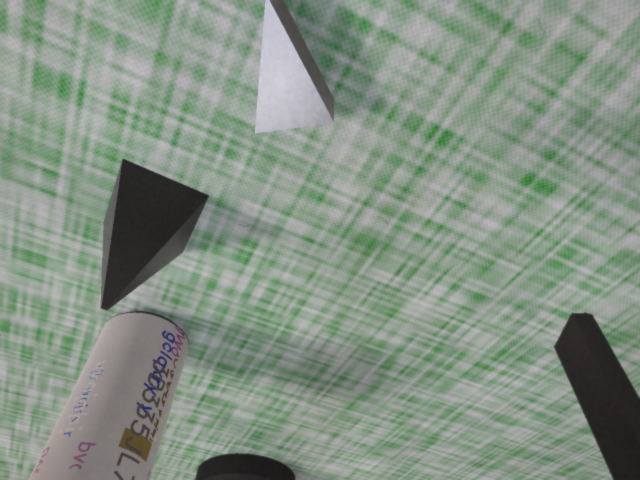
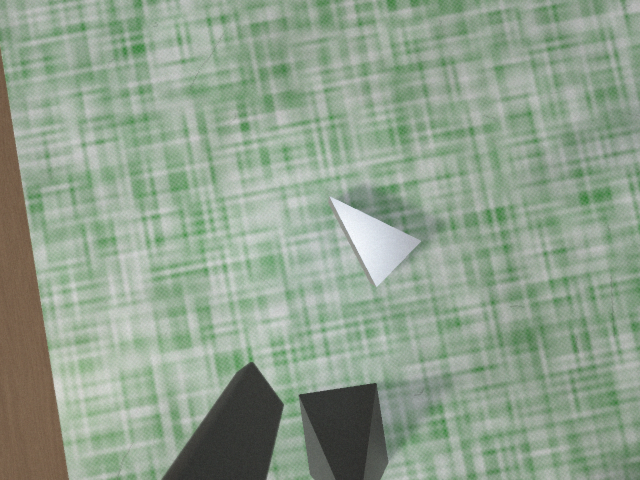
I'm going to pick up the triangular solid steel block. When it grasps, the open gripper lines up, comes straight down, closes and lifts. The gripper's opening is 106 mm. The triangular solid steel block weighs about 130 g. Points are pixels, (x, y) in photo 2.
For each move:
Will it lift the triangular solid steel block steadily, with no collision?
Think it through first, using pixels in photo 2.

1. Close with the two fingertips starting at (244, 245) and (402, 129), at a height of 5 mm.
Way in: clear.
Between the pads: nothing. They close 3 mm to the side of it.
Answer: No
